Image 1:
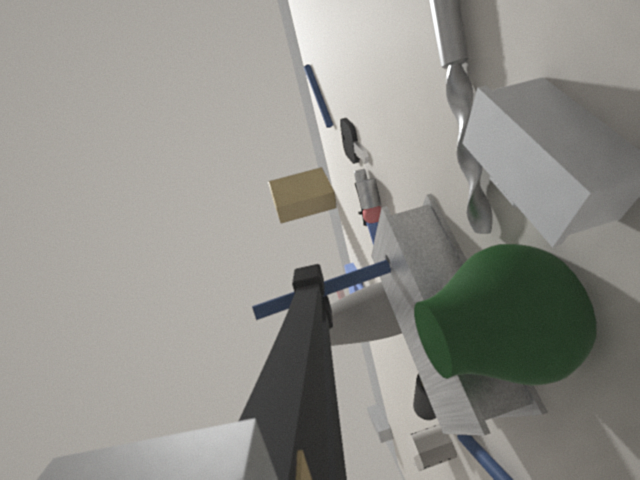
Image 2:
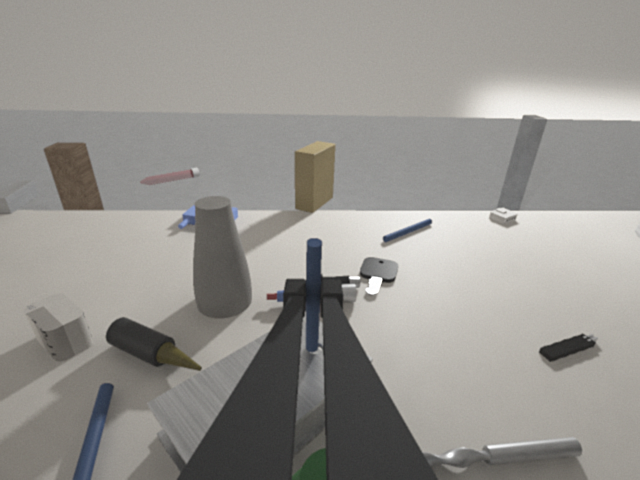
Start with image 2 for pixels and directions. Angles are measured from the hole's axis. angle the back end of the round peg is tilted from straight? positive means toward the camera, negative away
+6°

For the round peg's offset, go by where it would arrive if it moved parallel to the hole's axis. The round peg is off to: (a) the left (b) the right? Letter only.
a
